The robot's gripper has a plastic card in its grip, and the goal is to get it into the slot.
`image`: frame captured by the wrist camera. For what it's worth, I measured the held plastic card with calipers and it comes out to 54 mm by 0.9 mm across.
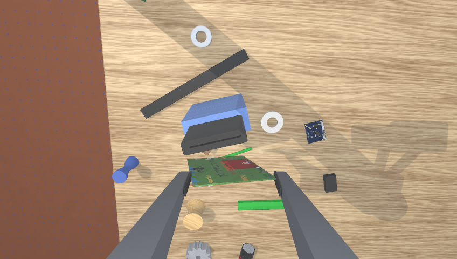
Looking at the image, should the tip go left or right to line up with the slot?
Left
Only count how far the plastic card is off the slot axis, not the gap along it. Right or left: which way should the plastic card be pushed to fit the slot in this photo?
It should be pushed to the left.
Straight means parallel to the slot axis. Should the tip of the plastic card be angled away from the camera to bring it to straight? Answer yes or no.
no
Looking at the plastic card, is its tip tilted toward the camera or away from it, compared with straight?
away
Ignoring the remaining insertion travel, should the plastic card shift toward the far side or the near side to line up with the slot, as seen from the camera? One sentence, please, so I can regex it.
It should shift toward the near side.
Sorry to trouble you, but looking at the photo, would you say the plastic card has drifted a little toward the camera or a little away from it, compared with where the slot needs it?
away
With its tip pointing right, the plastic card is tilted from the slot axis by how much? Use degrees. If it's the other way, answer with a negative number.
-10
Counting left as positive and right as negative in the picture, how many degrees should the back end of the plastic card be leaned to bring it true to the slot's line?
10°
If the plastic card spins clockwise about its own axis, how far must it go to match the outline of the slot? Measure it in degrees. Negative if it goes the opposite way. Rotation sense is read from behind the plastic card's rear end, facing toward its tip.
-13
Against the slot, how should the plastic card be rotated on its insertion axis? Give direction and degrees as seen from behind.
Anticlockwise 13°
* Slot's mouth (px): (215, 141)
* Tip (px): (215, 157)
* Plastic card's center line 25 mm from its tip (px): (220, 162)
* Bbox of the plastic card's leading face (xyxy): [188, 155, 241, 159]
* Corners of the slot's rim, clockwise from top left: (189, 146), (240, 135), (241, 136), (190, 148)
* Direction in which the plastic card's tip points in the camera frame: [-0.22, -0.06, 0.97]
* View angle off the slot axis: 20°
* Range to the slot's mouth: 25.9 cm
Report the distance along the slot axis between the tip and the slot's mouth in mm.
Unclear at this size: probably 2 to 29 mm. A closer look would help.
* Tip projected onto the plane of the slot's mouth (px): (216, 149)
